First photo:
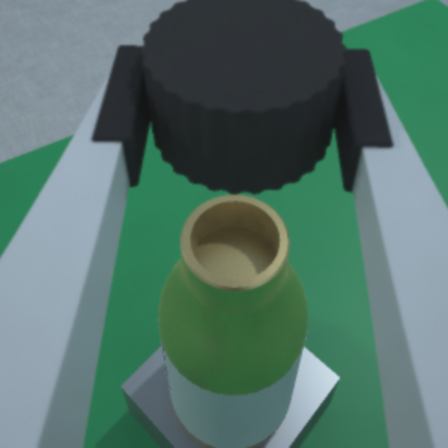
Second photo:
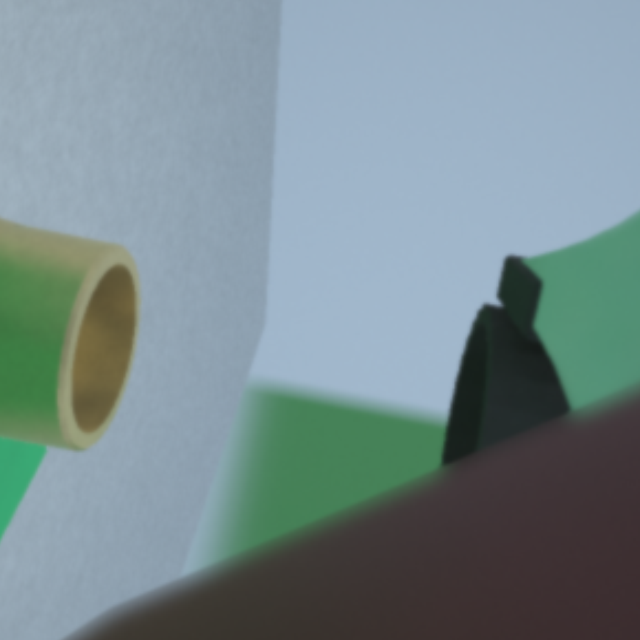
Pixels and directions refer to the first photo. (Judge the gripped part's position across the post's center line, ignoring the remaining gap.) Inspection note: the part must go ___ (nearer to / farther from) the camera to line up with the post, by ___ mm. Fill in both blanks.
Farther from, 5 mm
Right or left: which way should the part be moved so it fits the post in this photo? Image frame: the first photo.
left
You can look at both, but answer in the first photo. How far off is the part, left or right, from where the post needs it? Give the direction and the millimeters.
1 mm right
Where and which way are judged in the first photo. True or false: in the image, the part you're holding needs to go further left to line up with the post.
True
